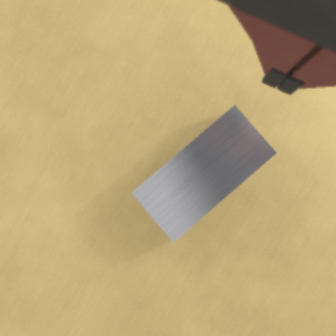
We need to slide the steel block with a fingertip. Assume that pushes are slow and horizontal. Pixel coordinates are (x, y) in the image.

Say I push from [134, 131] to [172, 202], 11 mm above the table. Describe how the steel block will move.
It slides, and turns counterclockwise by about 35° (seen from above).

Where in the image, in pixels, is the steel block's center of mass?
[203, 173]

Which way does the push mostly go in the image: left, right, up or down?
down
